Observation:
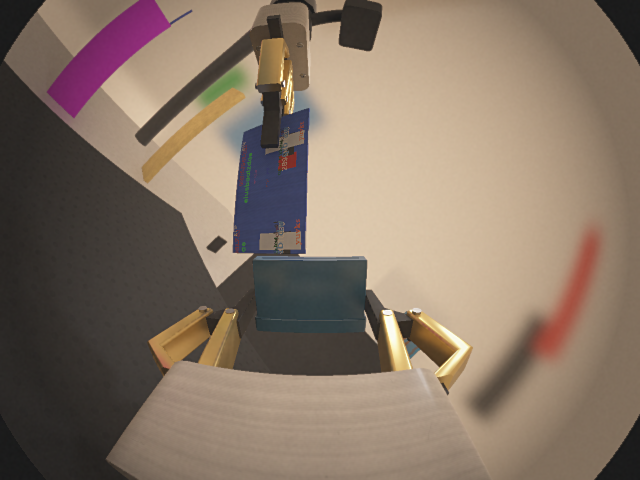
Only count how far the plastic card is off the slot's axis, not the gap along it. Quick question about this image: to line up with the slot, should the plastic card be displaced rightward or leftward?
It should be displaced rightward.
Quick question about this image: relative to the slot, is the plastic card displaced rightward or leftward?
It's displaced leftward.
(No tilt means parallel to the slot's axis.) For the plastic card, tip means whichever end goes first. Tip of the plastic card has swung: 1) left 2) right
1
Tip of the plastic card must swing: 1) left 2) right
2
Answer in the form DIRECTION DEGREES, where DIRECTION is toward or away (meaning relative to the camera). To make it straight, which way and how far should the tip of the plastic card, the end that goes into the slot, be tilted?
away 13
